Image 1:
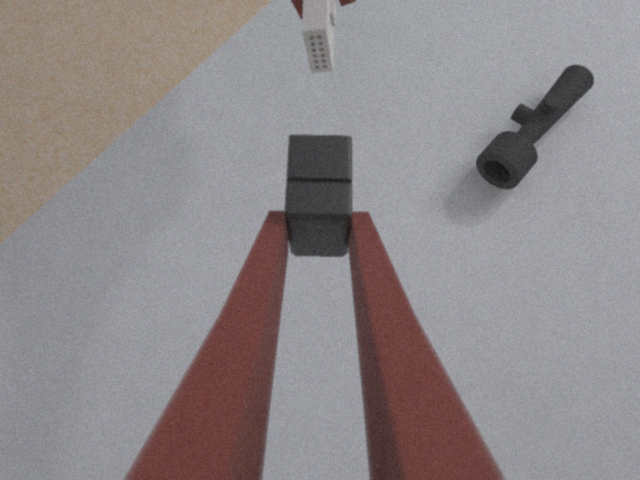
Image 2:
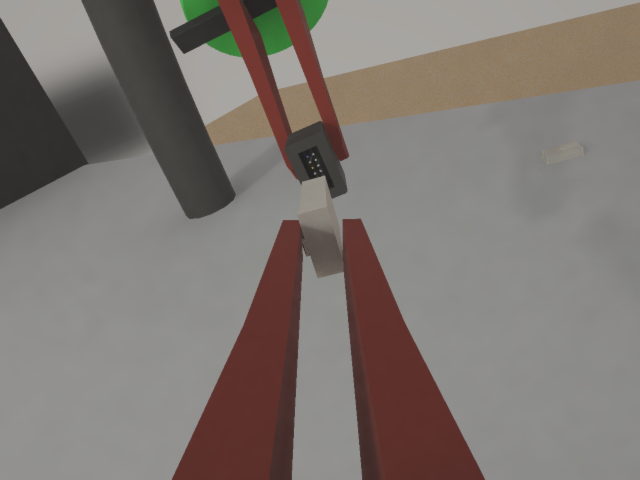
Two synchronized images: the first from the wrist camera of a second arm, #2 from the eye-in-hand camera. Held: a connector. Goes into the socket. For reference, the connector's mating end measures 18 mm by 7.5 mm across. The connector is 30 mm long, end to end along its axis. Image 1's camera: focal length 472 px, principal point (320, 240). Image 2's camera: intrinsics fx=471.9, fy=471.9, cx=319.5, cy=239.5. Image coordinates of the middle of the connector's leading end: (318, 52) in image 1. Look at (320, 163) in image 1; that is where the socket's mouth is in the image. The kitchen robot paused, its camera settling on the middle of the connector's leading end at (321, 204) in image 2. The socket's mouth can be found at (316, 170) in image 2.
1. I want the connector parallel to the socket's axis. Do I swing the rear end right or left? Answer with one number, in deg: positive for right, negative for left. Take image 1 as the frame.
0
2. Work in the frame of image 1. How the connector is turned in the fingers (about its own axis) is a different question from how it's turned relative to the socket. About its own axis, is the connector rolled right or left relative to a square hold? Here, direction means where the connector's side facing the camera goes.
right
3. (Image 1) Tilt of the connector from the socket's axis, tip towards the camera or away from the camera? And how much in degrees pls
0°
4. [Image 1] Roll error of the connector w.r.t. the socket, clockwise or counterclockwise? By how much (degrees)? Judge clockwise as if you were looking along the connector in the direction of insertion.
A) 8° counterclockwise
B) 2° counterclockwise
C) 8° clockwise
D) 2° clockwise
C
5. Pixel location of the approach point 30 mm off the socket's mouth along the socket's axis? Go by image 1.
(322, 79)
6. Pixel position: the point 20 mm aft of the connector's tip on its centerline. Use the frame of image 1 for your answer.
(319, 7)
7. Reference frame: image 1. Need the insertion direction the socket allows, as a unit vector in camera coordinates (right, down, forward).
[-0.02, 0.92, -0.39]
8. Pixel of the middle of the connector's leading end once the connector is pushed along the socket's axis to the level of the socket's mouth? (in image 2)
(320, 168)
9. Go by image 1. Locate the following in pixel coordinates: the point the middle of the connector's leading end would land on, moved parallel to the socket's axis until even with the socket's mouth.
(314, 162)
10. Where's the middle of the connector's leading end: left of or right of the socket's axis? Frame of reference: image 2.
right
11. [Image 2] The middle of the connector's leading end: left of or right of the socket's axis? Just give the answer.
right
